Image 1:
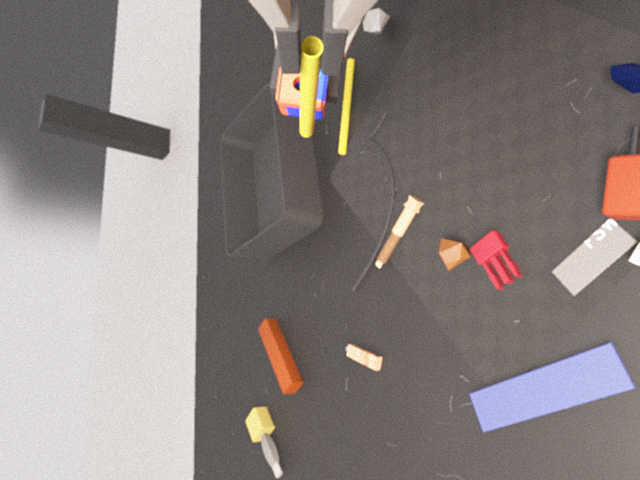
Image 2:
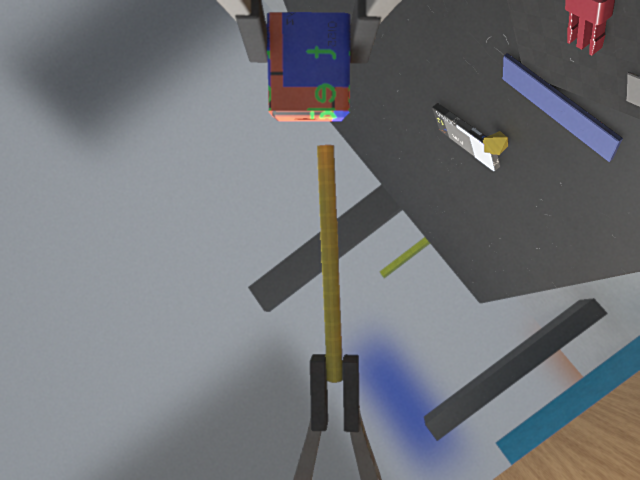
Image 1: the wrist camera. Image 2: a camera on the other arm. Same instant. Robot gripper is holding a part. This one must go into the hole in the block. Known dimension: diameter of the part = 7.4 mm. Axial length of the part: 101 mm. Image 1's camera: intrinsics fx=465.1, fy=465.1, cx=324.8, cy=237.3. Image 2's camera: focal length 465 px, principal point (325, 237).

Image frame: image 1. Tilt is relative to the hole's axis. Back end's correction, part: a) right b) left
b
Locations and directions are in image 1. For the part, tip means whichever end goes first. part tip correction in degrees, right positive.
3
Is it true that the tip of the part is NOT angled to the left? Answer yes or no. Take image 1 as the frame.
no
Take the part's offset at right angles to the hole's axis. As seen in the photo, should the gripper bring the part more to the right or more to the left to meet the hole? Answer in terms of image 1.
It should bring it more to the left.
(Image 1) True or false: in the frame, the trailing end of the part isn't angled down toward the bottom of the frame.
True
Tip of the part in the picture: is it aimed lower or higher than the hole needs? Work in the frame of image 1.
lower
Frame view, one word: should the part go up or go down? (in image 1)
up
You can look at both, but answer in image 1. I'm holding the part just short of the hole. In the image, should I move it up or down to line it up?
up
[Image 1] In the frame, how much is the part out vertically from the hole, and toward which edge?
28 mm, toward the bottom edge
